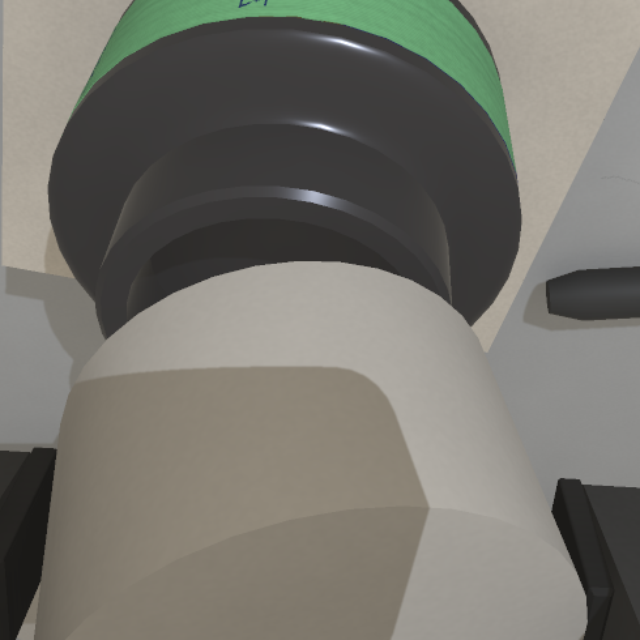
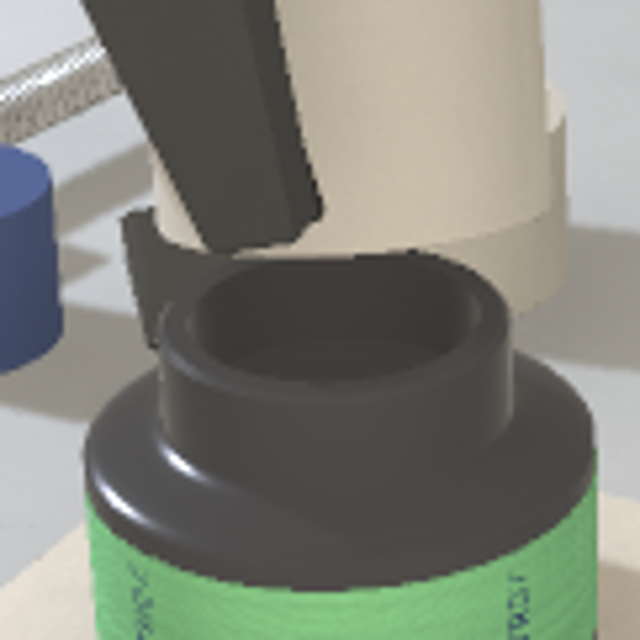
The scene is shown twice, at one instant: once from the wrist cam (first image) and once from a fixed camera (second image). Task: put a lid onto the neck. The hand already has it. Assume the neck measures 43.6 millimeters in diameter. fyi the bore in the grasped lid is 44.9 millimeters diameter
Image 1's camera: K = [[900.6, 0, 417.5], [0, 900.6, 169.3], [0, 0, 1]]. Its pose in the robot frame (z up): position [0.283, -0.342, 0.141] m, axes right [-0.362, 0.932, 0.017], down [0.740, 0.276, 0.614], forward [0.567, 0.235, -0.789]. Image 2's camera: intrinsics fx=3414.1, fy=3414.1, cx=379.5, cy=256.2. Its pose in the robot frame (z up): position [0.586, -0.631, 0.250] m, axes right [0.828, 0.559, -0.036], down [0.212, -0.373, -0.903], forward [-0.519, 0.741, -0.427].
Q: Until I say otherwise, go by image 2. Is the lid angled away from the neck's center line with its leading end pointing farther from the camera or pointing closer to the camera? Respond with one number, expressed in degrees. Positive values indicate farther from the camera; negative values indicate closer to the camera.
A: -13
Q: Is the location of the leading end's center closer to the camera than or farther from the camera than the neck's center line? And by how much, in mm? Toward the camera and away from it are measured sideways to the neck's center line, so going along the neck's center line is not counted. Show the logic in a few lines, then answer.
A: Image 2: leading end at (355,214), neck at (333,315)
Image 1: leading end at (286,428), neck at (275,328)
Let g be the gap along the axis, d the offset away from image 2's camera, and s the offset to the right in image 2
s ≈ 3.2 mm
In image 2 it looks 12.1 mm out along the axis: 0.9 g + 0.44 d = 12.1
In image 1 it looks 2.8 mm across the axis (right is positive): 0.9 d + 0.43 s = 2.8
Solving: g = 12.7 mm, d = 1.6 mm
Final answer: 1.6 mm farther
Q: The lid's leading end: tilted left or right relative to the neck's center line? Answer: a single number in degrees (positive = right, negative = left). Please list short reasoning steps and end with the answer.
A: Leading end at (355,214)
20 mm back along its center line: (343,51)
If it were straight, that would be at (348,61)
The difference has a component of 4.8 px left
At about 8.37 px/mm, that's 4.8 / 8.37 = 0.6 mm
Its back end leans asin(0.6 / 20) = 2° that way, so its leading end points right
Final answer: +2
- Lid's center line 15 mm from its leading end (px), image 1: (303,543)
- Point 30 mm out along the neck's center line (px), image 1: (241,562)
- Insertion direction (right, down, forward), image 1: [-0.02, -0.61, 0.79]
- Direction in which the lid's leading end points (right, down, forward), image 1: [-0.23, -0.53, 0.82]
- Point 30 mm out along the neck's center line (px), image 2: (322,88)
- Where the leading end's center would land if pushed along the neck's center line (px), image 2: (359,308)
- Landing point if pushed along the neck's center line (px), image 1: (296,342)
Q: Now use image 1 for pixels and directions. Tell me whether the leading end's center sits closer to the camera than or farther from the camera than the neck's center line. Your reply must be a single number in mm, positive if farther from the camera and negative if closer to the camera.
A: +2.2
